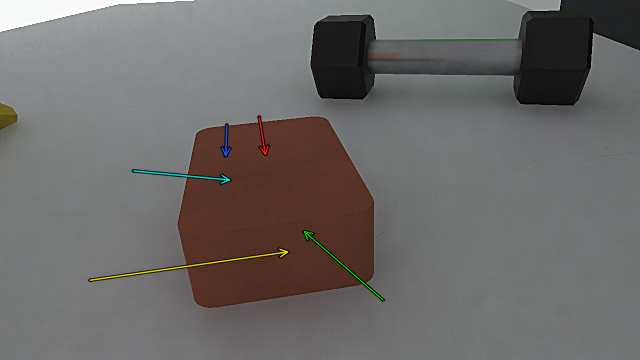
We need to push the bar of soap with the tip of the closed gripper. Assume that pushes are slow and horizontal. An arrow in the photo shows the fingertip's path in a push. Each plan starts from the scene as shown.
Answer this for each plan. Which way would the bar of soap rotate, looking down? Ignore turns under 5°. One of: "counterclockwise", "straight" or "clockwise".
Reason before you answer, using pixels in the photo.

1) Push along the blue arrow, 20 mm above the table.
Center of mass: (272, 192)
Path: (226, 124) to (225, 155)
Looking along the push, its line passes 18 mm right of the center of mass.
Pushing on the right turns it counterclockwise.
Answer: counterclockwise

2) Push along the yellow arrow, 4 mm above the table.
Center of mass: (272, 192)
Path: (89, 280) to (287, 251)
Looking along the push, its line passes 28 mm right of the center of mass.
Pushing on the right turns it counterclockwise.
Answer: counterclockwise
